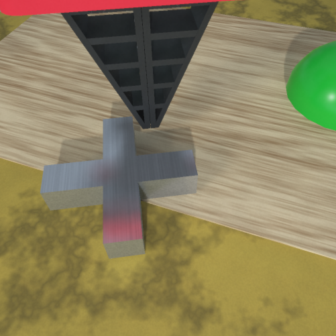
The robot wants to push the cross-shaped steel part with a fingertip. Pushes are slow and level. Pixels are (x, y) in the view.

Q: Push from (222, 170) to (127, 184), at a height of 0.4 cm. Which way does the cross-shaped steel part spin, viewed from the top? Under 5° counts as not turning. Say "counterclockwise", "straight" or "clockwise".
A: straight
